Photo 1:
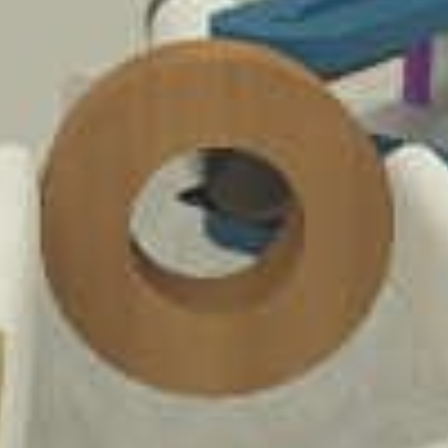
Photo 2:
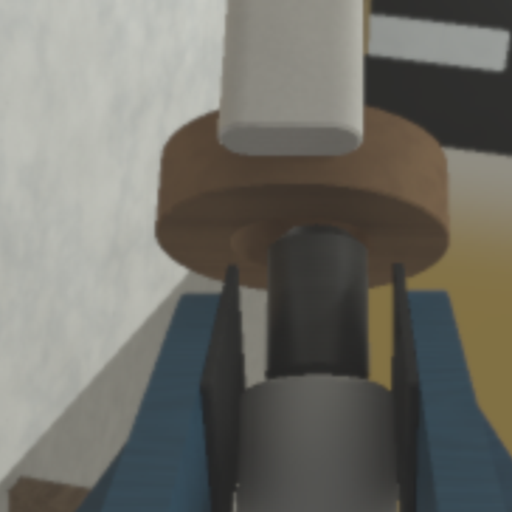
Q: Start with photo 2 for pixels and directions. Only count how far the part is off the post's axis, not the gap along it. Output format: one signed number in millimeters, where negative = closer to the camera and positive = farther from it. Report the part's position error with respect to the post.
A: 6.2

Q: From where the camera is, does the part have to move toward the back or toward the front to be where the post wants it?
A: front

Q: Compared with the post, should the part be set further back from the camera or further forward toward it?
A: Further forward

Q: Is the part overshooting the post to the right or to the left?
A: left

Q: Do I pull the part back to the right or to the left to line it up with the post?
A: right

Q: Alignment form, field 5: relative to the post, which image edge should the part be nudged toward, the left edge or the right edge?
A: Right edge
